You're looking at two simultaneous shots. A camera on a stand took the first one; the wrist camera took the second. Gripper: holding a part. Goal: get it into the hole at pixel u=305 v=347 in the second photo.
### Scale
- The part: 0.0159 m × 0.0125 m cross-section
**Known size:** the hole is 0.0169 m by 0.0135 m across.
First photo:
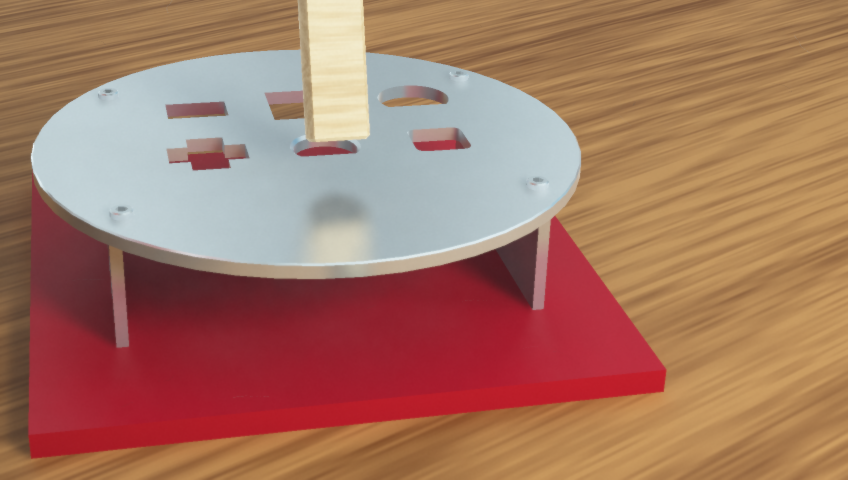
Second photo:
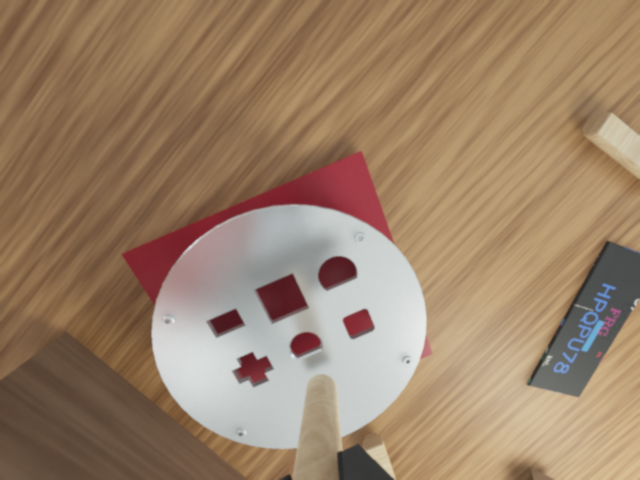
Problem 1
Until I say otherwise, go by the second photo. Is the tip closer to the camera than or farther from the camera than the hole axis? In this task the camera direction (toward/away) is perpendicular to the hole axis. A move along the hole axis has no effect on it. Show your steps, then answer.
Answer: The second photo: tip at [321, 389], hole at [305, 347]
The first photo: tip at [337, 139], hole at [325, 146]
Let g be the gap along the axis, d the offset away from the second photo's camera, and s the offset to the right in the second photo
s ≈ 5.2 mm
In the second photo it looks 21.4 mm out along the axis: 0.57 g + 0.82 d - 0.02 s = 21.4
In the first photo it looks 1.6 mm out along the axis: 0.92 g - 0.39 d - 0.04 s = 1.6
Solving: g = 10.1 mm, d = 19.2 mm
=> Farther
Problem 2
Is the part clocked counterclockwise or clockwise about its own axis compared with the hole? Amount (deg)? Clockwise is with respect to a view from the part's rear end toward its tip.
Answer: Counterclockwise, 1°
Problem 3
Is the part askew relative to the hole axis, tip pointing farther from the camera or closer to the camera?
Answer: Farther
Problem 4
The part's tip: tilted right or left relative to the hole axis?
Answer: Right
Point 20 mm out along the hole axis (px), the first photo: [325, 74]
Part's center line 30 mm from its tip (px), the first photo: [331, 17]
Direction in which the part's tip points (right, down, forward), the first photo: [0.05, 0.99, 0.13]
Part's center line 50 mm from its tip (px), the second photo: [319, 455]
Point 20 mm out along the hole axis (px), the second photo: [308, 373]
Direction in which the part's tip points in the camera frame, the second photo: [0.02, 0.07, 1.00]
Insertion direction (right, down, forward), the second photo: [-0.11, -0.25, 0.96]
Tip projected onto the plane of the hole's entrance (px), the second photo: [319, 375]
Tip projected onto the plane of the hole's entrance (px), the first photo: [337, 176]
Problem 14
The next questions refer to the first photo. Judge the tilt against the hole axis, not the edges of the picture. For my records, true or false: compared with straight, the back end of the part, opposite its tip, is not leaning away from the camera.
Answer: False
